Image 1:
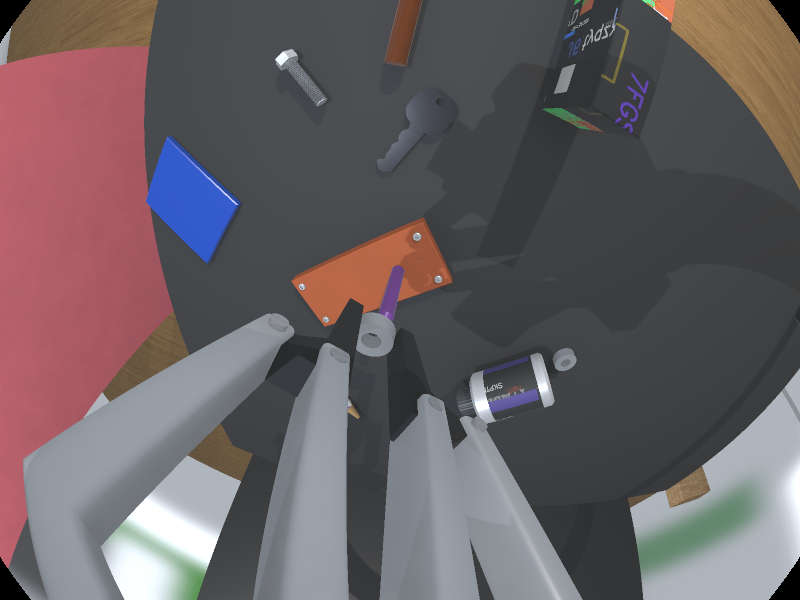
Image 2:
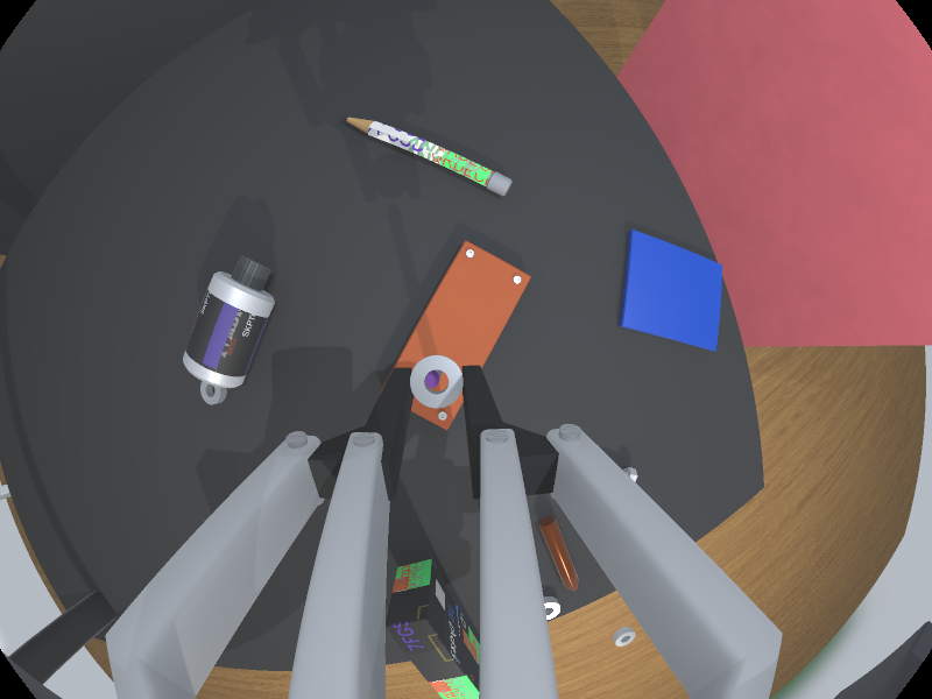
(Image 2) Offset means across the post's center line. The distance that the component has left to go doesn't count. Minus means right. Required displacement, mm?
2.8 mm
